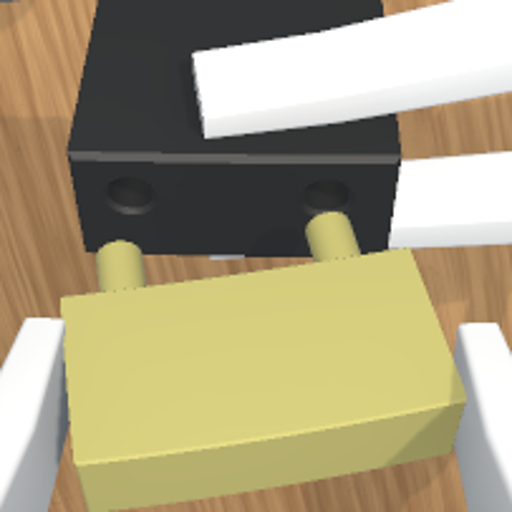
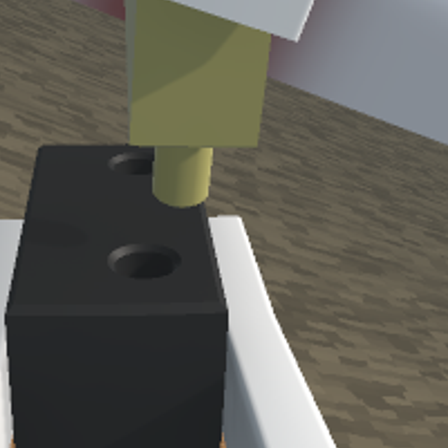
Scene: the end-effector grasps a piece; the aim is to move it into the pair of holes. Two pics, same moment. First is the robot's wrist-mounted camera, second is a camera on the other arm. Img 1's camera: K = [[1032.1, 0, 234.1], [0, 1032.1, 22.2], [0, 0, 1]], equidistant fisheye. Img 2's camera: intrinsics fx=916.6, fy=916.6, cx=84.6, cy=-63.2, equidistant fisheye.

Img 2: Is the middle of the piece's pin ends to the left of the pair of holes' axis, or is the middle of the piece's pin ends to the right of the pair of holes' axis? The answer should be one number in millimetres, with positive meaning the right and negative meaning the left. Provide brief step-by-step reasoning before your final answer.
Leading end at (172, 124), pair of holes at (140, 206)
Gap along the axis ≈ 13.8 mm
Pushed straight in, it lands at (171, 205)
Its miss has a component of 31.2 px to the right
Scale that way ≈ 6.3 px/mm
Offset = 31.2 / 6.3 = 5.0 mm
=> 5.0

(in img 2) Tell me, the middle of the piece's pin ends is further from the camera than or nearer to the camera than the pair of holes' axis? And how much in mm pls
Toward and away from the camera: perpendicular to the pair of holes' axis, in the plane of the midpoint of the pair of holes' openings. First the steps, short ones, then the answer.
Img 2: leading end at (172, 124), pair of holes at (140, 206)
Img 1: leading end at (223, 240), pair of holes at (228, 198)
Let g be the gap along the axis, d the offset away from img 2's camera, and s the offset to the right in img 2
s ≈ 4.9 mm
In img 2 it looks 12.6 mm out along the axis: 0.9 g + 0.43 d - 0.01 s = 12.6
In img 1 it looks -0.4 mm across the axis (right is positive): -1.0 d = -0.4
Solving: g = 13.9 mm, d = 0.4 mm
=> 0.4 mm further

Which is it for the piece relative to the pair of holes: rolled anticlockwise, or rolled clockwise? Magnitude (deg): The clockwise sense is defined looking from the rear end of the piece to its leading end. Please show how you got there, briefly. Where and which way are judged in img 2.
Across its leading end, its midline runs from (148, 124) to (196, 125)
Matched to the pair of holes, that would run from (148, 124) to (196, 125)
So it's rolled about 0°
=> 0°

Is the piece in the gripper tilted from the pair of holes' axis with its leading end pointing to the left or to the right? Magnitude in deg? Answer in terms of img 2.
3° left

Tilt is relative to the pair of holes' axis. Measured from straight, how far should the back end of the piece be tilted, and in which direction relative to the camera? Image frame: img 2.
11°, away from the camera

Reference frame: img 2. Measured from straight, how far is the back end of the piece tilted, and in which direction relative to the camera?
11°, toward the camera

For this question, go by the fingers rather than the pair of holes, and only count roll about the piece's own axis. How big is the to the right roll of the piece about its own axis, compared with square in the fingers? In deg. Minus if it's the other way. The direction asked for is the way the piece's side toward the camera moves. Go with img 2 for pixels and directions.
0
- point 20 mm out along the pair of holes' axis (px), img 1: (224, 286)
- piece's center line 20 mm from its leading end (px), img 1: (245, 333)
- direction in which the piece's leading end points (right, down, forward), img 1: [-0.17, -0.58, 0.79]
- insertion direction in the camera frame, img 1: [0.03, -0.63, 0.77]
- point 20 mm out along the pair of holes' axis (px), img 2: (140, 88)
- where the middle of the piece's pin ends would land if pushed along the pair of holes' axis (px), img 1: (226, 179)

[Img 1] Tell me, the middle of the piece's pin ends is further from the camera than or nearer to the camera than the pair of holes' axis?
nearer

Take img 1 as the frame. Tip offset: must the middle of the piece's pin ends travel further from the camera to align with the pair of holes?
yes
